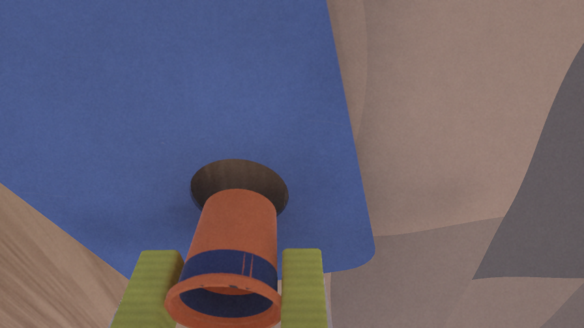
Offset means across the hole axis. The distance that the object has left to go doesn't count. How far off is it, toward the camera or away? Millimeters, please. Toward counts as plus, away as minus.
-8.1 mm
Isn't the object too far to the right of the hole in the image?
Yes
